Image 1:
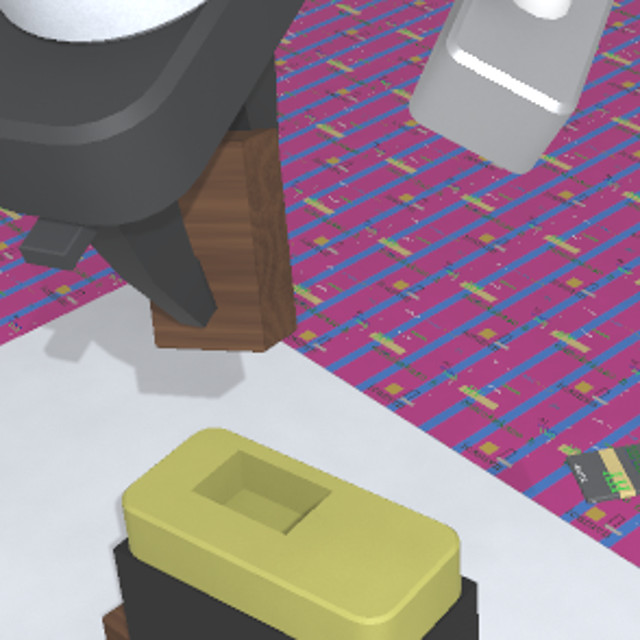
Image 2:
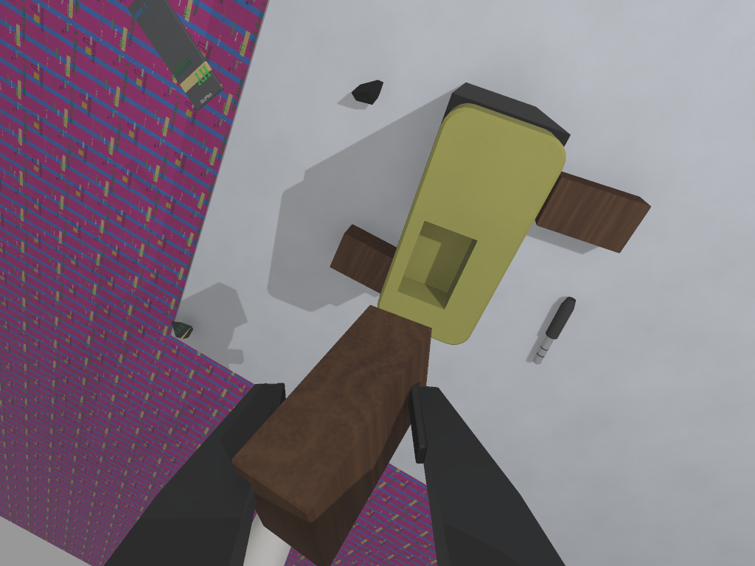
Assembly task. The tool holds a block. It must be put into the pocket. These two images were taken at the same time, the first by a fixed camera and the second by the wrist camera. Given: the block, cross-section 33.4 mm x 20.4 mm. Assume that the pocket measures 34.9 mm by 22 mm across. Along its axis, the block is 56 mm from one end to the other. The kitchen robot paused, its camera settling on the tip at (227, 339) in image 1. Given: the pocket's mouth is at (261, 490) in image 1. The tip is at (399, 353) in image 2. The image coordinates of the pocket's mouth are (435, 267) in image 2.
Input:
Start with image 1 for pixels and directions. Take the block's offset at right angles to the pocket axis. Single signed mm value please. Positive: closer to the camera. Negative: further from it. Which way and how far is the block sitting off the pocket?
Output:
-8.3

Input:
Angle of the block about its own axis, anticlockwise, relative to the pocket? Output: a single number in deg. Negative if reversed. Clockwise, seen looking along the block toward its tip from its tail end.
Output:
14

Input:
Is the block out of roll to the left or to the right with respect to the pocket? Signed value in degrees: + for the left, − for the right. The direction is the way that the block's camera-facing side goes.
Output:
-14

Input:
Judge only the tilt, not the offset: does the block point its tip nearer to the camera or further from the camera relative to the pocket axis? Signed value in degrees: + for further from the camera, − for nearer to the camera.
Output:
-19

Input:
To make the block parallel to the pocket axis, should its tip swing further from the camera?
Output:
Yes

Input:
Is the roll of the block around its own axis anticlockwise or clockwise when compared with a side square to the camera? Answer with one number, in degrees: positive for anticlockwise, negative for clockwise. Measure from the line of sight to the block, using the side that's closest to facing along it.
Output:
-30
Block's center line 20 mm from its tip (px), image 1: (218, 268)
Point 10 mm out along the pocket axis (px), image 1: (258, 463)
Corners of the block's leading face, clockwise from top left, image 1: (158, 348), (192, 327), (295, 331), (264, 352)
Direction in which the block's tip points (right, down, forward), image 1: [0.09, 0.96, 0.28]
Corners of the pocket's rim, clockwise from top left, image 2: (424, 220), (477, 240), (444, 309), (397, 291)
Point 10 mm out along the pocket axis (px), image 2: (432, 278)
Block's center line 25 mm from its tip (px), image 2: (357, 412)
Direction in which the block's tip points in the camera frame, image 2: [0.50, -0.54, 0.67]
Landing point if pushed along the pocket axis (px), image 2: (421, 282)
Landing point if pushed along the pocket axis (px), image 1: (243, 474)
